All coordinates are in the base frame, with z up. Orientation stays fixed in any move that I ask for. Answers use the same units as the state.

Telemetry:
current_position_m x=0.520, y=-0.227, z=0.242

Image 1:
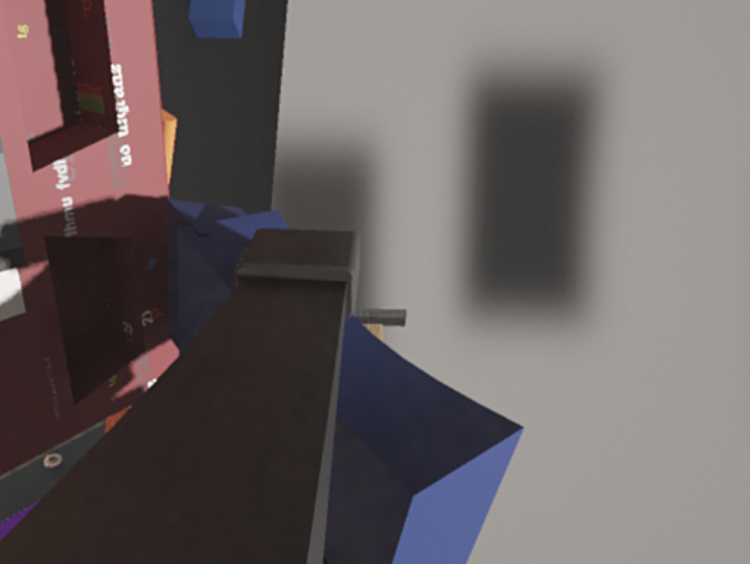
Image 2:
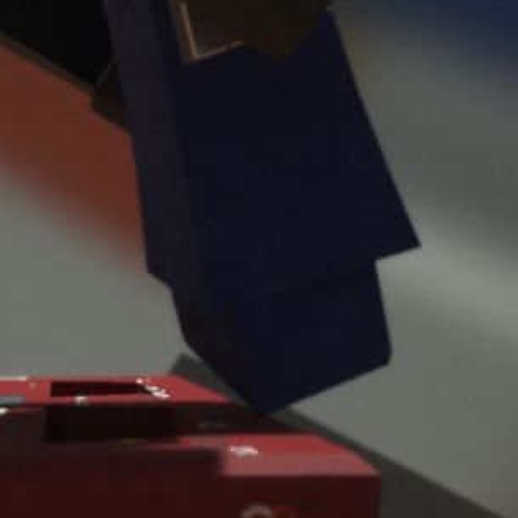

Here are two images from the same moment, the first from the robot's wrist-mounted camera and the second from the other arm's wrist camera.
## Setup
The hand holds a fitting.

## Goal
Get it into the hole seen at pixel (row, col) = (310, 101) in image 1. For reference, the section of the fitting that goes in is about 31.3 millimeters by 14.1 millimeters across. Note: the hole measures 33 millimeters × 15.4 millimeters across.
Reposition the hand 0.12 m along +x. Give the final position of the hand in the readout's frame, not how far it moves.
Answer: x=0.640, y=-0.227, z=0.242
